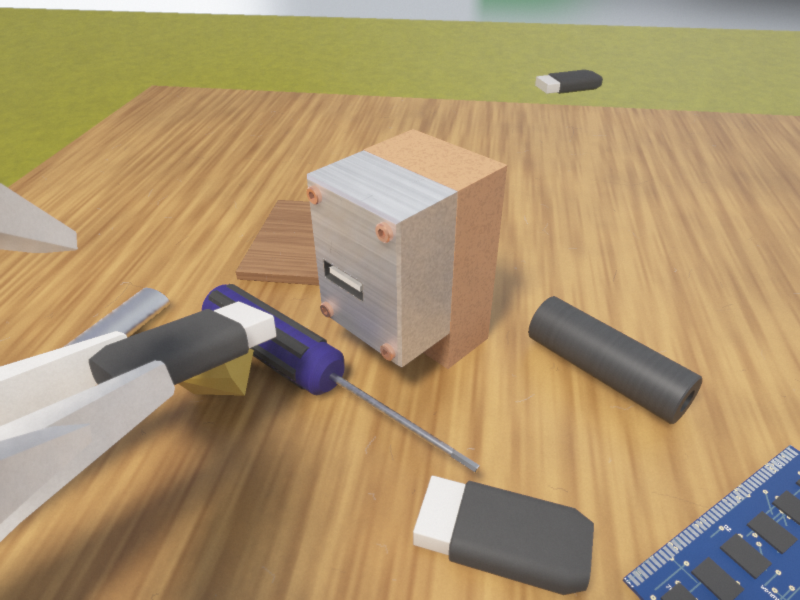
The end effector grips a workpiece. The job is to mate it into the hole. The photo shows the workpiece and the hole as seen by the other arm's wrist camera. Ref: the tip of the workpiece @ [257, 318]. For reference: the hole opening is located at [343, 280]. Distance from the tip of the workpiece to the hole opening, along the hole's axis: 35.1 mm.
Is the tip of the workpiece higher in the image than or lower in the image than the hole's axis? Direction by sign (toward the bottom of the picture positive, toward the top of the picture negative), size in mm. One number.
-3
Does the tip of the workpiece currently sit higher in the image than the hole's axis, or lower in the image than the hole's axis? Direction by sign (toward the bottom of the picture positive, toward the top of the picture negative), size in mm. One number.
-3
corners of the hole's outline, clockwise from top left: [323, 259], [362, 283], [363, 301], [325, 277]
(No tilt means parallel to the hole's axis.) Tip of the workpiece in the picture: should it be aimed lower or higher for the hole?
higher
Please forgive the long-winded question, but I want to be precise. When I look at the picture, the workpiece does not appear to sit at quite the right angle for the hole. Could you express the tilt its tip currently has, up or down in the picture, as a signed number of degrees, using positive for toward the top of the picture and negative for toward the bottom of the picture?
-6.6°
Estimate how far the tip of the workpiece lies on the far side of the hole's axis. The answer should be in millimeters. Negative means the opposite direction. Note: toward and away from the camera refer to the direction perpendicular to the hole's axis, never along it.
3
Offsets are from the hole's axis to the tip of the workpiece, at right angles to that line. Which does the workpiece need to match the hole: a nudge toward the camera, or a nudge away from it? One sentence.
It needs a nudge toward the camera.
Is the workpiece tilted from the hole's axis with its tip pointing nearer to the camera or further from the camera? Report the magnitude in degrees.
6.7° further
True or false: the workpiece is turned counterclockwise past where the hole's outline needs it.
True
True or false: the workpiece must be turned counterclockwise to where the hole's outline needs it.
False
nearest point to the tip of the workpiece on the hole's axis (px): [264, 324]
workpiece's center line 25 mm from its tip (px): [190, 345]
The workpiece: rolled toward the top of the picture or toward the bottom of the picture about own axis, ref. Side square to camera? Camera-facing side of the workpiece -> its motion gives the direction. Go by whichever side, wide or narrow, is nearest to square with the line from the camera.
down
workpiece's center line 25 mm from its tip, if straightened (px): [192, 354]
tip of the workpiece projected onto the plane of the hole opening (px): [335, 275]
